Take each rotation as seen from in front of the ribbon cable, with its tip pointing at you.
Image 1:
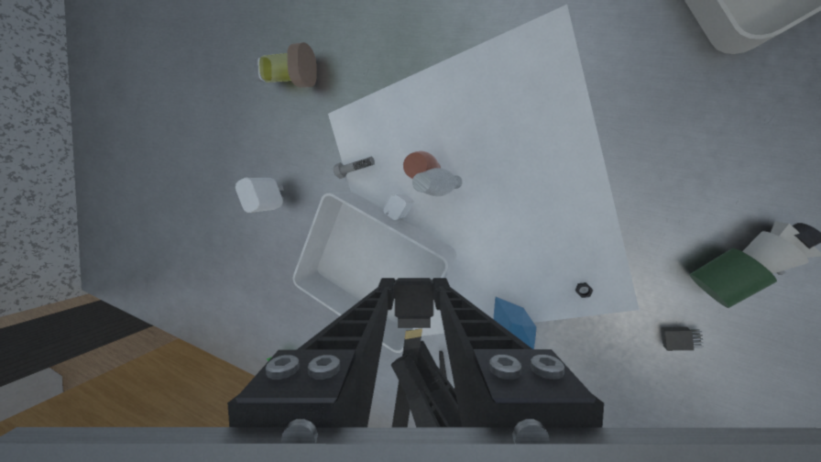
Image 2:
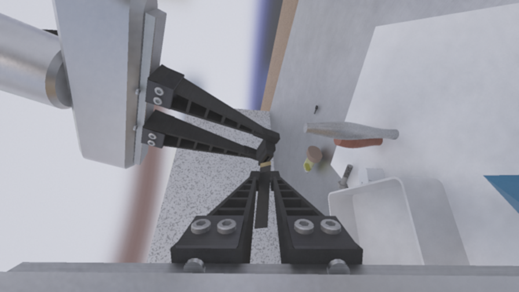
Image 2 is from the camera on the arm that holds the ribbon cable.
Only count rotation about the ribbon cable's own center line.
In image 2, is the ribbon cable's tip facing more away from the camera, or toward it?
Away
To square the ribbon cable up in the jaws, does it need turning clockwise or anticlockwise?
Anticlockwise
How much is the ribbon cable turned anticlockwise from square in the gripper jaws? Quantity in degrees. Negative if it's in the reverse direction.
-27
